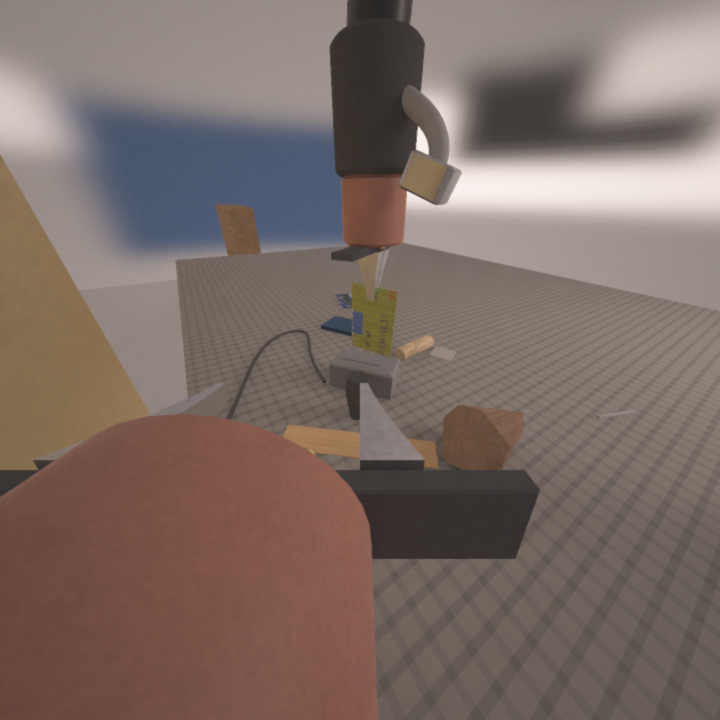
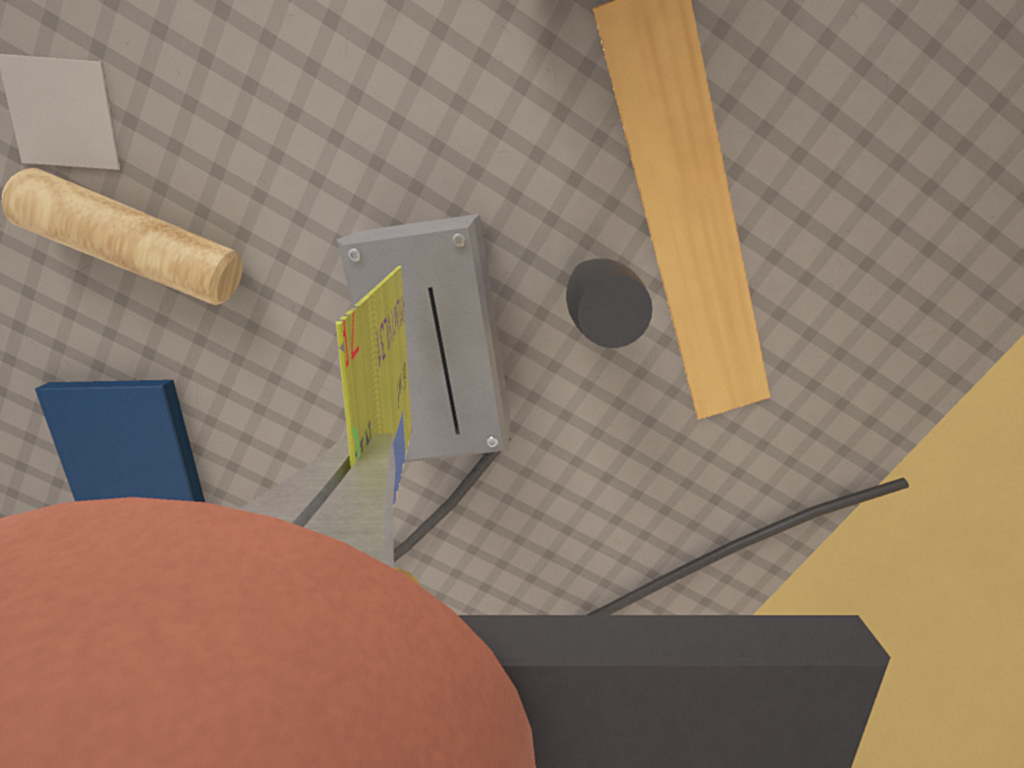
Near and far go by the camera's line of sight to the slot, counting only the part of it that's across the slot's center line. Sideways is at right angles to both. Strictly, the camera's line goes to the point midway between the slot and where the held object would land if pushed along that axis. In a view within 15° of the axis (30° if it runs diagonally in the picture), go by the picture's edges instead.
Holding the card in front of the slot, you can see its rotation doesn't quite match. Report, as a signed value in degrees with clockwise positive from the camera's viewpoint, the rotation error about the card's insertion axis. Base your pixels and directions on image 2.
+8 degrees
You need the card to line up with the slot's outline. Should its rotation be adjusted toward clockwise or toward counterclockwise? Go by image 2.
It should be adjusted toward counterclockwise.
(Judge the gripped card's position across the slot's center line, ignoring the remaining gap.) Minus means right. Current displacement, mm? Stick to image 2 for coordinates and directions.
13 mm
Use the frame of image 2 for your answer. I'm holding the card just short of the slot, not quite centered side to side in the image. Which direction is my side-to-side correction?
Rightward.
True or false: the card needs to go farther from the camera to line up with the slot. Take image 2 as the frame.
True
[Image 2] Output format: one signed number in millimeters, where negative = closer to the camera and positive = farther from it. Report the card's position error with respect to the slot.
-3
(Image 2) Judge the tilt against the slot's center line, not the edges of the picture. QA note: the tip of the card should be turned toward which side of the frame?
Right
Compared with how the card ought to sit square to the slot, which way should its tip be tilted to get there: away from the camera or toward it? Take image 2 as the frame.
Toward it
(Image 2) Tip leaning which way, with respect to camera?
Away from the camera.
